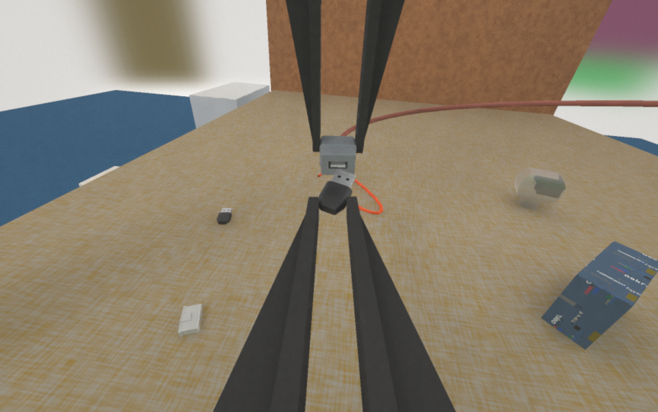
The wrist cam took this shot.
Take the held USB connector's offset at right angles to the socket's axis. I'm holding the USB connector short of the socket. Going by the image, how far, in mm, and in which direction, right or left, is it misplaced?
5 mm, right
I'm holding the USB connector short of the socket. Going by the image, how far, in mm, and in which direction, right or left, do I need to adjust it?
5 mm, left
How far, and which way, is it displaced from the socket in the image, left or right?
5 mm right
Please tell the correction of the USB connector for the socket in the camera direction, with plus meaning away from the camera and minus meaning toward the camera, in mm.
-1 mm
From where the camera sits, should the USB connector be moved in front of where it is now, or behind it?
in front
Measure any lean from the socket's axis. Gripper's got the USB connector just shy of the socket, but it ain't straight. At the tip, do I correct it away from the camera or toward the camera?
Away
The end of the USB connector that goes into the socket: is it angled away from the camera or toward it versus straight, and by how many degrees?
Toward the camera, 16°
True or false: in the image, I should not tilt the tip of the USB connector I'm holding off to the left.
False
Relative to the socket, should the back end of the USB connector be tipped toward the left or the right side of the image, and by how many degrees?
Toward the right side, 24 degrees
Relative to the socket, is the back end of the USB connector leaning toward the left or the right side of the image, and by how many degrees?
Toward the left side, 24 degrees
